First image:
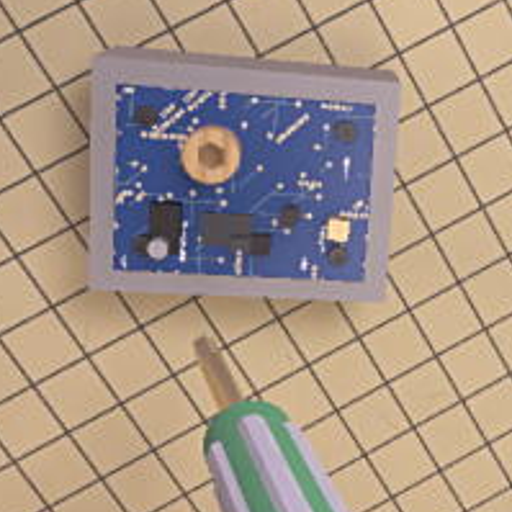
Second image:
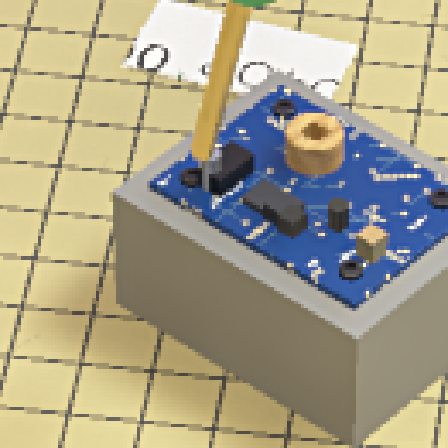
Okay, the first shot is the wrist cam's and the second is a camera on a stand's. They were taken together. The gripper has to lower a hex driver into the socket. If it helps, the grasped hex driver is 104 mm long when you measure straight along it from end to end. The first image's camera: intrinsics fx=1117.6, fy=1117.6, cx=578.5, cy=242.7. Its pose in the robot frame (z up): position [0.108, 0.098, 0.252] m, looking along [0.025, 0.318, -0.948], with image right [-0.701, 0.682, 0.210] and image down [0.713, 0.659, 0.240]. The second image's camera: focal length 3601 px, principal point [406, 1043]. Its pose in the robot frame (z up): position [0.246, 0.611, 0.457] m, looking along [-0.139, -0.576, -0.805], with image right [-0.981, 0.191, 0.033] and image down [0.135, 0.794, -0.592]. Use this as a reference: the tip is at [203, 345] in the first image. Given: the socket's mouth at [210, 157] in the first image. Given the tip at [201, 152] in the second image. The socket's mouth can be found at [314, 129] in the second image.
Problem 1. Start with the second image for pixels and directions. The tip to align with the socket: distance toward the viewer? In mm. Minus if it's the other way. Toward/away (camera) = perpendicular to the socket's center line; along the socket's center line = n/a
-25.1
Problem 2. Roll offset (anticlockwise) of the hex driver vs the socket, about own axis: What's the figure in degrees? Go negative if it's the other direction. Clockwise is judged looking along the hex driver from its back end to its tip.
4.8
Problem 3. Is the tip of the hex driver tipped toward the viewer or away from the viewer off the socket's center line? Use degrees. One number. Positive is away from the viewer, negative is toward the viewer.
9.6
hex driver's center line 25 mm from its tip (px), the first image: [227, 395]
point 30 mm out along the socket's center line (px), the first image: [191, 187]
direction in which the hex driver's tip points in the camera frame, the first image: [-0.44, -0.25, 0.86]
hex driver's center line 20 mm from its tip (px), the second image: [221, 73]
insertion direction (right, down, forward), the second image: [-0.03, 0.59, 0.81]
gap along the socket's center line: 15.5 mm
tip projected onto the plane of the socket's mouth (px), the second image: [202, 223]
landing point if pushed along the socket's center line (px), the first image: [212, 319]
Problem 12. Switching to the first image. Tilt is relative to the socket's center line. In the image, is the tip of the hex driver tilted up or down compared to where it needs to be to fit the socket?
up
